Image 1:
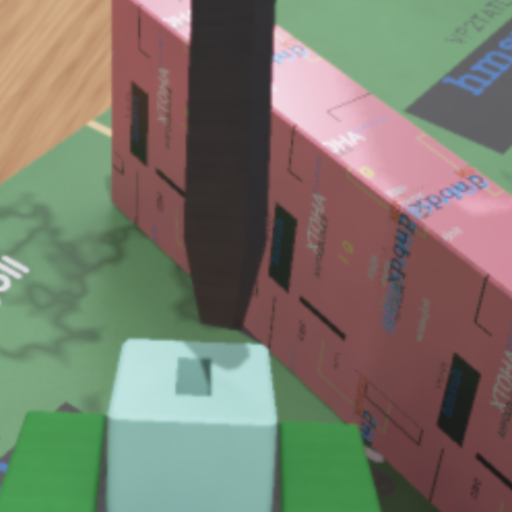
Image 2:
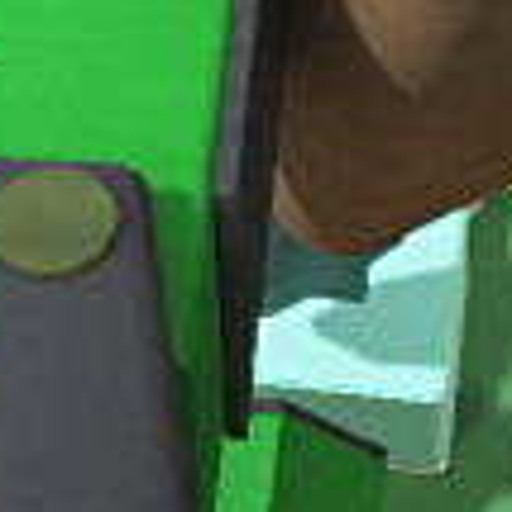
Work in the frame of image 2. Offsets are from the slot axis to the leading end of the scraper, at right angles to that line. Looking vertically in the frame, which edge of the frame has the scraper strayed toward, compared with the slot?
The bottom edge
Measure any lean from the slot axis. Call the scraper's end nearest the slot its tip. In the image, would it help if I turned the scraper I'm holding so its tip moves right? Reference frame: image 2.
Yes
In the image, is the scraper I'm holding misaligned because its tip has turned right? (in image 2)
No
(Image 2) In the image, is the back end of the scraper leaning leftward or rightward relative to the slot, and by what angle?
Rightward, 9°
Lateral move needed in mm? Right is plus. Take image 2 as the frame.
-1.5 mm
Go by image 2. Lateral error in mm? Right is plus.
1.5 mm
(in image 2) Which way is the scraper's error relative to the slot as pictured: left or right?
Right
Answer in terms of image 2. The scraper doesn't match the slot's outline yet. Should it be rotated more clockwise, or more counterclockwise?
It should be rotated more clockwise.
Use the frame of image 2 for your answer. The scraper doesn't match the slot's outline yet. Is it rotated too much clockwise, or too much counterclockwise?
It's rotated too much counterclockwise.
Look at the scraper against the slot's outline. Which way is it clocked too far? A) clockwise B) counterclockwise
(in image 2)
B
